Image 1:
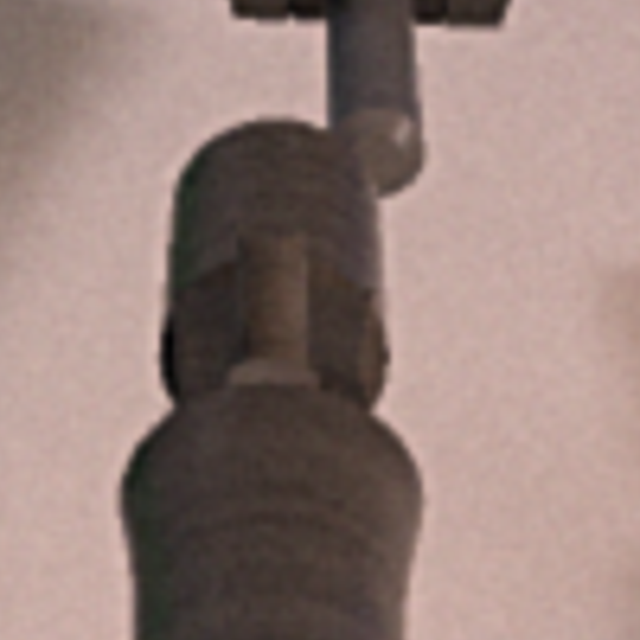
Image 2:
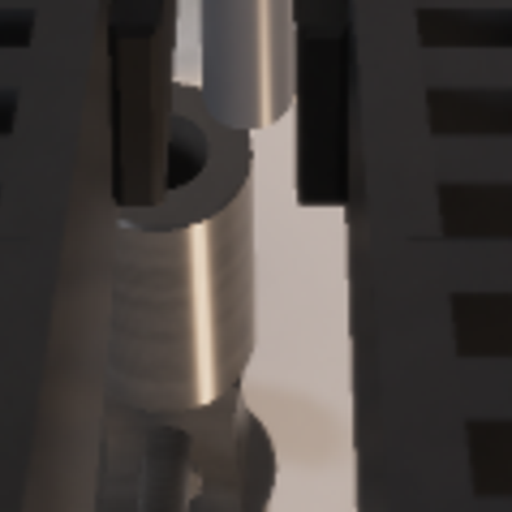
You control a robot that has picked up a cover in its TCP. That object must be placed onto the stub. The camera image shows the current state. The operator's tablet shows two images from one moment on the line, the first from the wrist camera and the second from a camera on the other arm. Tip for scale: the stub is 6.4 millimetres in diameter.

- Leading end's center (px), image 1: (276, 213)
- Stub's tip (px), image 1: (376, 161)
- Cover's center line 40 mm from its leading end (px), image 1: (270, 533)
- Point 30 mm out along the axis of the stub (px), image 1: (388, 374)
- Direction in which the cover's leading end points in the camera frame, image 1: [-0.01, -0.44, 0.90]
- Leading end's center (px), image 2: (161, 151)
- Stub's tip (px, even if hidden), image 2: (248, 106)
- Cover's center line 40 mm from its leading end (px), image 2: (178, 489)
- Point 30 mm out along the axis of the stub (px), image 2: (254, 378)
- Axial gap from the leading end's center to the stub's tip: 6.0 mm
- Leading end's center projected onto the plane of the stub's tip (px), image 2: (158, 93)
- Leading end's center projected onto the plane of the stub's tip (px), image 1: (276, 175)
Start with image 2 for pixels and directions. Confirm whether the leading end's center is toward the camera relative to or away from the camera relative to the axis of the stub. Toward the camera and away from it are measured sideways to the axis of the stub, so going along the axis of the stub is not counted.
Away
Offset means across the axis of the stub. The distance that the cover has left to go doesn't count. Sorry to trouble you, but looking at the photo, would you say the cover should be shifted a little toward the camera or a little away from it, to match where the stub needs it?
toward
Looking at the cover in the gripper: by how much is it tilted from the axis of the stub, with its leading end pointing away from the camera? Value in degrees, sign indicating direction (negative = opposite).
0
